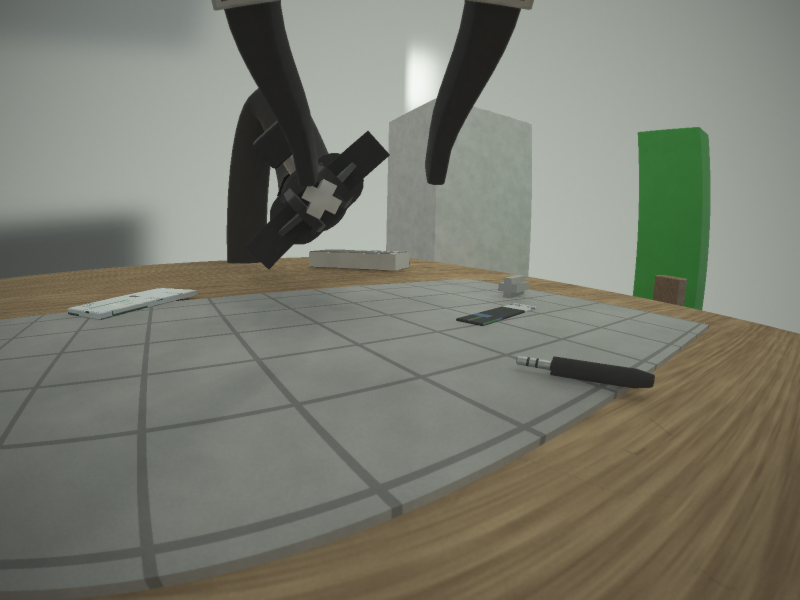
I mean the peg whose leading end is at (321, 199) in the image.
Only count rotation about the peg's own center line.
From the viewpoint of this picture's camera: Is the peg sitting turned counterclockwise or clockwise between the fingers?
counterclockwise
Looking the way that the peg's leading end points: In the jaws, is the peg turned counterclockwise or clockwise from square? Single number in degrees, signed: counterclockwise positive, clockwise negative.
-20
